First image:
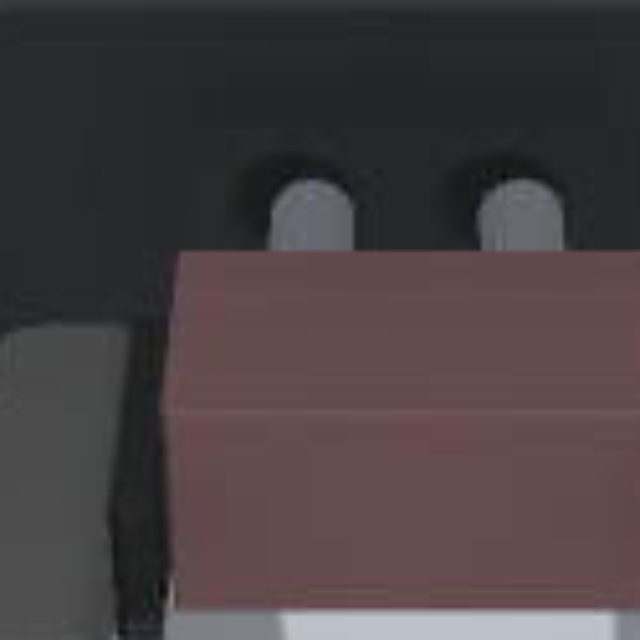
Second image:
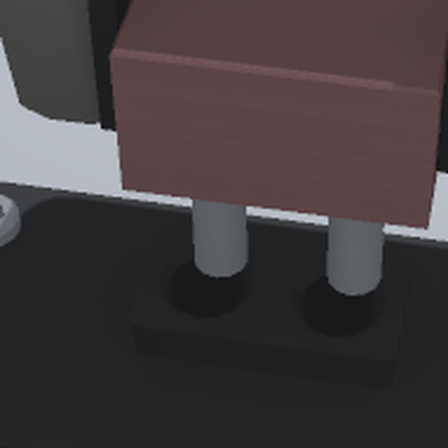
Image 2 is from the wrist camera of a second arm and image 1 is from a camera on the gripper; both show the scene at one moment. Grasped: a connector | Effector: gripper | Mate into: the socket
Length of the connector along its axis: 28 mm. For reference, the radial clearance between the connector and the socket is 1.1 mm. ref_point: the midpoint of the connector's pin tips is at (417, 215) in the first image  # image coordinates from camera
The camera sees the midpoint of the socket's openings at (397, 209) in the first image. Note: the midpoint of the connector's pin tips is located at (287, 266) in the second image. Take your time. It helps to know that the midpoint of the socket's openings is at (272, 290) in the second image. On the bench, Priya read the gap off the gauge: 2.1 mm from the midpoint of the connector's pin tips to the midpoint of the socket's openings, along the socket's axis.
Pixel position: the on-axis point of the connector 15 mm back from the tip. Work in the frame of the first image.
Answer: (416, 366)
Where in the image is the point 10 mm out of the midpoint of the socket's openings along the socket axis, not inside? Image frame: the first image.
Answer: (397, 318)
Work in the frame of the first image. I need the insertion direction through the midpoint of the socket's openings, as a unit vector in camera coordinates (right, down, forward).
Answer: [-0.01, -0.68, 0.73]
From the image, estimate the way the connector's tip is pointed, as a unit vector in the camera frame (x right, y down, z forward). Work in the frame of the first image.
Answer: [0.00, -0.62, 0.79]
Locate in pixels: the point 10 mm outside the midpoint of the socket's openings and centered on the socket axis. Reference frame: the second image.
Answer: (271, 218)
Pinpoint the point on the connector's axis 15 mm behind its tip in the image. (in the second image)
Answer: (288, 142)
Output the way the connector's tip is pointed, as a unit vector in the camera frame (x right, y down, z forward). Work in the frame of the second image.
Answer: [-0.03, 0.67, 0.74]
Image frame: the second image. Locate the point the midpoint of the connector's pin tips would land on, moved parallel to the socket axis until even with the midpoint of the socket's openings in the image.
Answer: (287, 281)
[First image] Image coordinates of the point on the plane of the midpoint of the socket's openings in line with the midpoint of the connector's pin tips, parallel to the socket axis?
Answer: (416, 192)
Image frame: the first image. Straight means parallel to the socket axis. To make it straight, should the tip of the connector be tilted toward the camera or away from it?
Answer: The tip should be tilted 5° toward the camera.
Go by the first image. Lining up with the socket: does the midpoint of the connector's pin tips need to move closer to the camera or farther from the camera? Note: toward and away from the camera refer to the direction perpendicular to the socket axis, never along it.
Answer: Farther
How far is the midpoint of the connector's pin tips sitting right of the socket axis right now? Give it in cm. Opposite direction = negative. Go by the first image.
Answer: 0.1
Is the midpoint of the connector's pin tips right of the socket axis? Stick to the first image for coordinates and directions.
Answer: Yes
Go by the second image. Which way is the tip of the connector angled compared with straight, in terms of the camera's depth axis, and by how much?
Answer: Toward the camera, 5°
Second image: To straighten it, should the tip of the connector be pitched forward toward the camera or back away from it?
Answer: The tip should be pitched back away from the camera.
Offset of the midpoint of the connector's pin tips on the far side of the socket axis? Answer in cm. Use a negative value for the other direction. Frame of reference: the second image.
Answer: 0.1
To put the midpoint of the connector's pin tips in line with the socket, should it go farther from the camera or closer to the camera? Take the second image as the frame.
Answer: Closer
